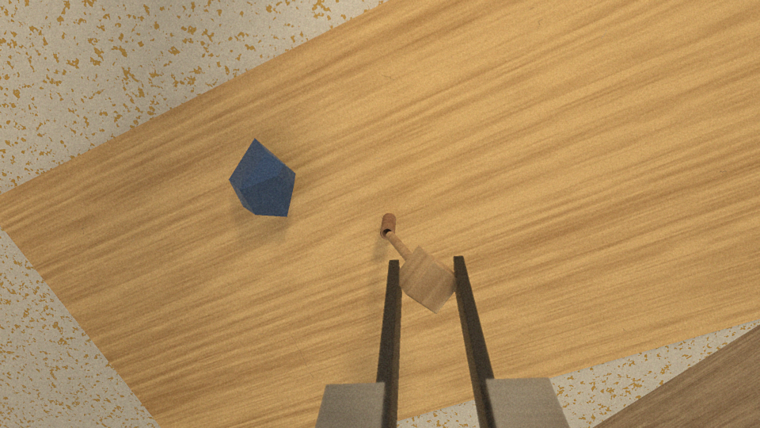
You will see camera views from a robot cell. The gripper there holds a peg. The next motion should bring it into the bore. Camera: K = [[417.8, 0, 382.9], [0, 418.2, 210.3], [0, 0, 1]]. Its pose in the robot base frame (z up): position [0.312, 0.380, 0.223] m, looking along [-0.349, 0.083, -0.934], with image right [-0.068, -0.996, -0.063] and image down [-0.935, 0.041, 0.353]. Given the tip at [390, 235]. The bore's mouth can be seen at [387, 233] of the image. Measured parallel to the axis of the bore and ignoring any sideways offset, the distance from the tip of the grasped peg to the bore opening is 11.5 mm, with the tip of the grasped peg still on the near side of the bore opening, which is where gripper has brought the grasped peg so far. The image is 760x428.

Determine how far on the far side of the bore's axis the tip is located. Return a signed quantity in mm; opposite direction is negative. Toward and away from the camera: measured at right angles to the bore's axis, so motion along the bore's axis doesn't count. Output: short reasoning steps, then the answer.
Tip at [390, 235], bore at [387, 233]
Gap along the axis ≈ 11.5 mm
Pushed straight in, it lands at [391, 226]
Its miss has a component of 7.1 px to the near side
Scale that way ≈ 1.74 px/mm
Offset = 7.1 / 1.74 = 4.1 mm
Final answer: -4.1
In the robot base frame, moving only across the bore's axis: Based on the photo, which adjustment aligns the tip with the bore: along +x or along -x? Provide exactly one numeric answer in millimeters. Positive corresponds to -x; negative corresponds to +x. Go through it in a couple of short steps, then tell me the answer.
Move right ≈ -1.6 mm, along [-0.18, -0.98, 0.00]
Move to the far side ≈ 4.1 mm, along [-0.98, 0.18, 0.00]
x: -1.6 × -0.18 + 4.1 × -0.98 = -3.7 mm
Final answer: +3.7
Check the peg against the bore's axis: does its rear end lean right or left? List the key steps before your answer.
Tip at [390, 235]
50 mm back along its center line: [427, 278]
If it were straight, that would be at [384, 287]
The difference has a component of 41.6 px right
At about 2.56 px/mm, that's 41.6 / 2.56 = 16.2 mm
Its rear end leans asin(16.2 / 50) = 19° that way, so its tip points left
Final answer: right
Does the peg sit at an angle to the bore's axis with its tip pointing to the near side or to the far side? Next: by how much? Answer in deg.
far side, 6°
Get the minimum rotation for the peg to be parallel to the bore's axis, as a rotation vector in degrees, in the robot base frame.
[-20, -2, 0]
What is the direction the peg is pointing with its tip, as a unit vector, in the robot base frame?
[-0.04, 0.34, -0.94]
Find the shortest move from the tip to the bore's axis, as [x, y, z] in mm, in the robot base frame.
[-3.8, 2.3, 0.0]
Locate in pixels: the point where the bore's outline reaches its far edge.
[386, 237]
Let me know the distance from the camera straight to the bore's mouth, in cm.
22.2 cm
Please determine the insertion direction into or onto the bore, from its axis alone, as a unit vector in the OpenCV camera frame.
[0.06, -0.35, 0.93]
